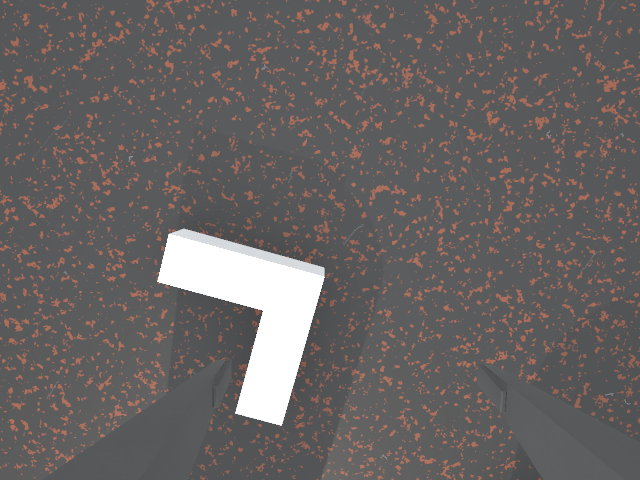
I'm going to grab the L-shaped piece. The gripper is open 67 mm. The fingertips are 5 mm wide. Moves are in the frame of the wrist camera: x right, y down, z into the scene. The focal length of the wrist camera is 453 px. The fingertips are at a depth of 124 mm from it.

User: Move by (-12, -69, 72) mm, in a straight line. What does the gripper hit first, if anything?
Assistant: Nothing

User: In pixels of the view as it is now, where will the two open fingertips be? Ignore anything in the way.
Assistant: (237, 162) and (392, 165)
